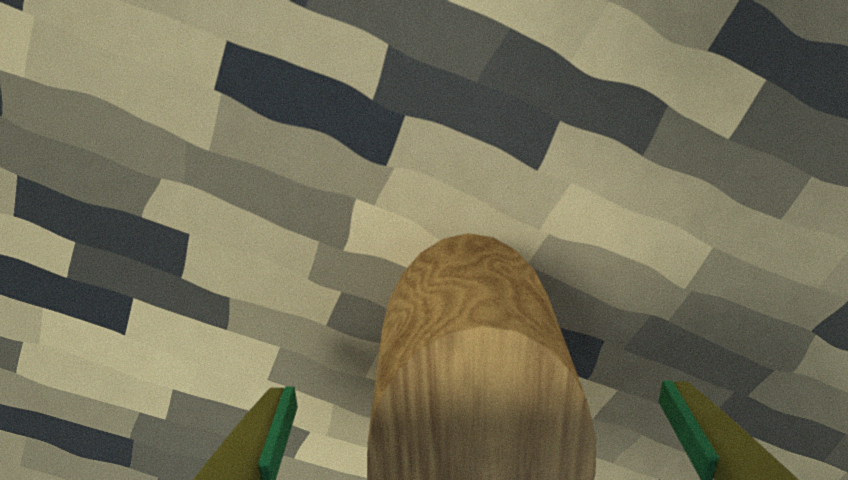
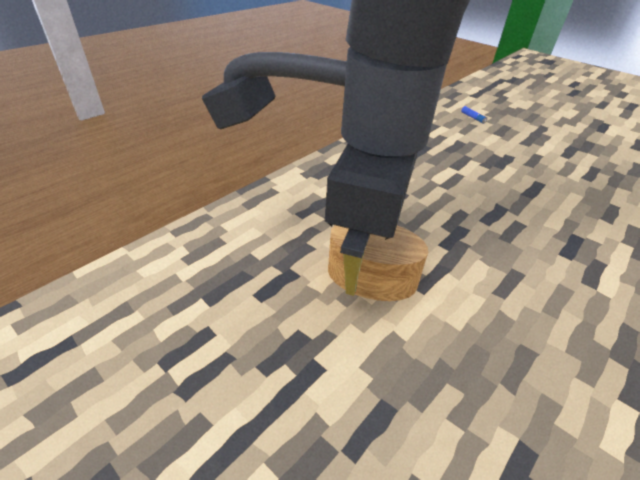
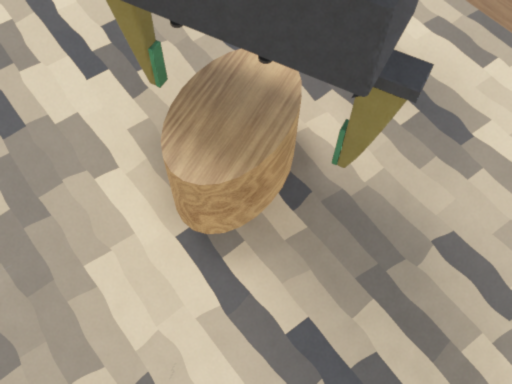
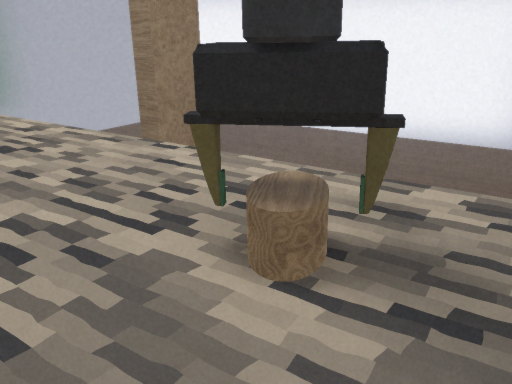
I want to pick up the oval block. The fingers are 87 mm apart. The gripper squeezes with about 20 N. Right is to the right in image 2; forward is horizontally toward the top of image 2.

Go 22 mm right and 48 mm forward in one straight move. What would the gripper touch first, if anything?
The oval block
